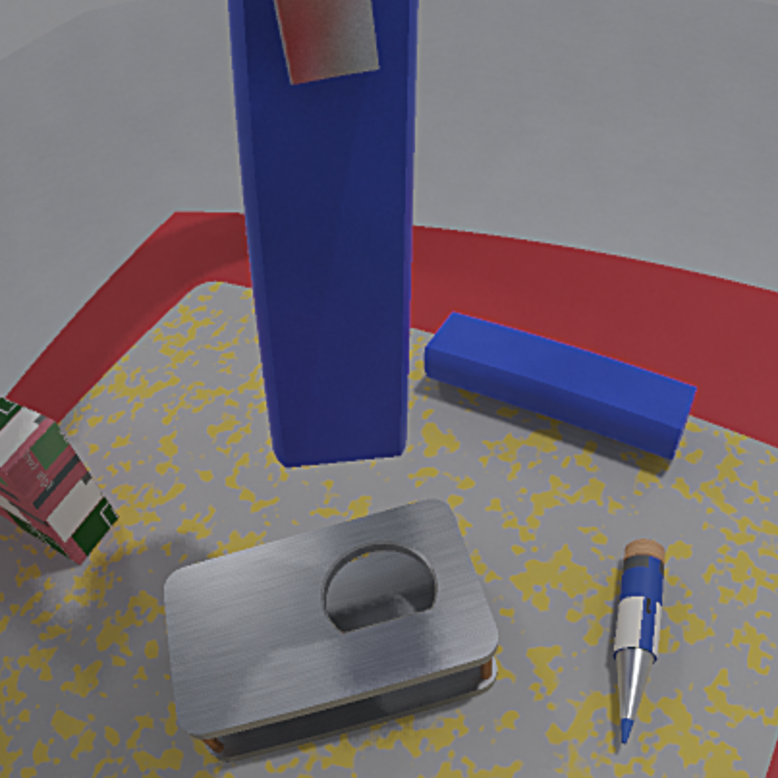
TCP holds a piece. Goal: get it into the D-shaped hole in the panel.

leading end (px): (339, 437)
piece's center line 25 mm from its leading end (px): (335, 362)
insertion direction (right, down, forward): [0.10, 0.54, 0.83]
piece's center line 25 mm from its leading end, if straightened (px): (322, 372)
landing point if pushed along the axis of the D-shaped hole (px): (377, 587)
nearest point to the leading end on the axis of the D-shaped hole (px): (340, 440)
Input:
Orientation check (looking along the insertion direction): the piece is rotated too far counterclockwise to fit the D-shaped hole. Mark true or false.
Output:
False
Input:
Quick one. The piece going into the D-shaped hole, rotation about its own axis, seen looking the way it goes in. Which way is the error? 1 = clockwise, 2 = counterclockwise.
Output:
1
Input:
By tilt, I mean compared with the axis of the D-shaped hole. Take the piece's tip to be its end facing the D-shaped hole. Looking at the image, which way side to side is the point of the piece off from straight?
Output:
Left
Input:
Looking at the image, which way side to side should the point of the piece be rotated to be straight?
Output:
Right
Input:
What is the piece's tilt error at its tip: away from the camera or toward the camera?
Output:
The tip is off by 8° toward the camera.
